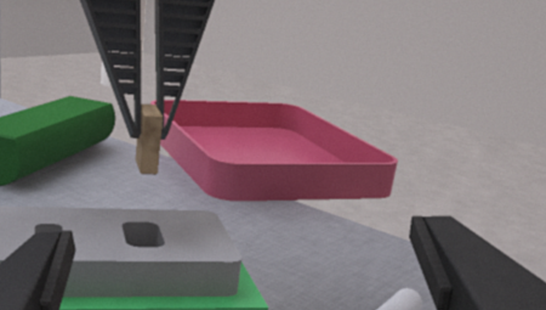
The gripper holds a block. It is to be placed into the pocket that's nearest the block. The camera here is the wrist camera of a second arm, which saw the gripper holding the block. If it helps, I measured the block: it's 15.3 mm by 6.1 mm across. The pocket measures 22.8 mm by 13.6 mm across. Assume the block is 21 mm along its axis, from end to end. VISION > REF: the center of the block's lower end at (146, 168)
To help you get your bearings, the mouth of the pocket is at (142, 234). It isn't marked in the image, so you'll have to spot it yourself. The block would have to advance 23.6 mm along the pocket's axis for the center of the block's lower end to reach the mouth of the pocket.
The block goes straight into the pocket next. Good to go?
Yes. It's lined up and straight, so slide it straight in.

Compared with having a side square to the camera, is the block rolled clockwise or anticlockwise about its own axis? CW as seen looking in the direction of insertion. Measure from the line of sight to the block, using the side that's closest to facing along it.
Anticlockwise

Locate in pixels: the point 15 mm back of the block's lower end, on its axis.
(149, 125)

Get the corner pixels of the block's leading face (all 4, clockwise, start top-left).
(136, 161), (150, 162), (156, 174), (141, 174)

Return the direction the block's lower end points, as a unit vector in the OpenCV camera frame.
[-0.10, 0.92, 0.37]

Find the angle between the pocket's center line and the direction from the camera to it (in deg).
67°

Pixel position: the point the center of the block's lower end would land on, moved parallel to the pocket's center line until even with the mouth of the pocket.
(141, 231)

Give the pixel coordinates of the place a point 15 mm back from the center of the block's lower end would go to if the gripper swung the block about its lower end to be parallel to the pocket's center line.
(149, 125)

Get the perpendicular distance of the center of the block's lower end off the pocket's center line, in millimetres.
2.1 mm
